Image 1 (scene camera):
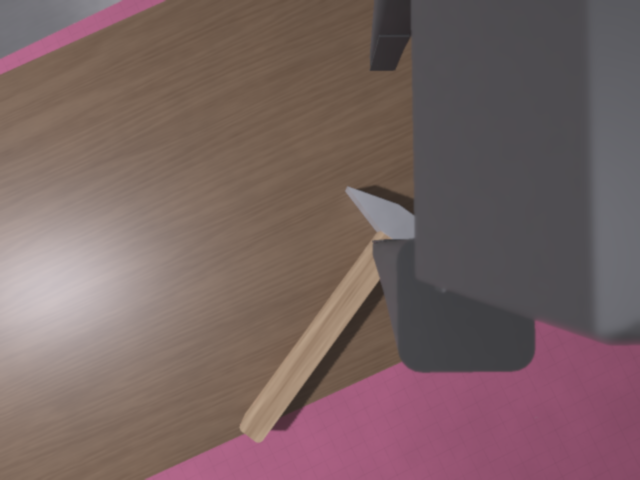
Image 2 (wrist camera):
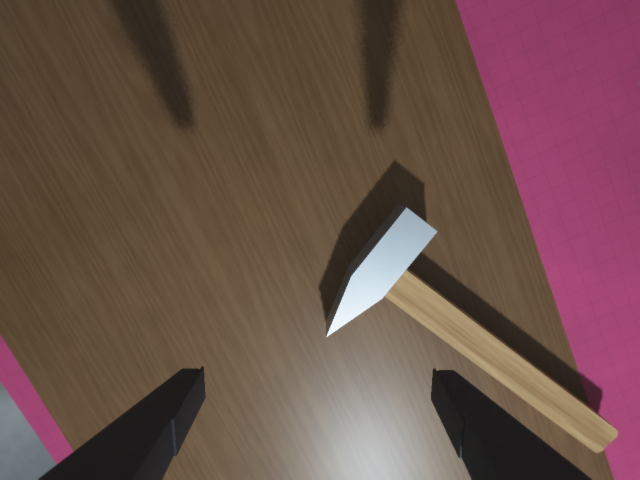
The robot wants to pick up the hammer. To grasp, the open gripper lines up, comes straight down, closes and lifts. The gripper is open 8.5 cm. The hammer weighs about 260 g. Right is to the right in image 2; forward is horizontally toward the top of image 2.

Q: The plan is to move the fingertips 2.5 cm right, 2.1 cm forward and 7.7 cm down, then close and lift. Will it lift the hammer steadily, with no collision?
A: Yes

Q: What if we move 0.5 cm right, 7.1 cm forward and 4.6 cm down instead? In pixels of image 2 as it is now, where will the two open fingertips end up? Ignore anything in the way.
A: (236, 185) and (422, 186)

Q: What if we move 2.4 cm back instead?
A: (208, 438) and (427, 439)

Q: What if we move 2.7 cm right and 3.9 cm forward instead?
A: (274, 281) and (513, 283)
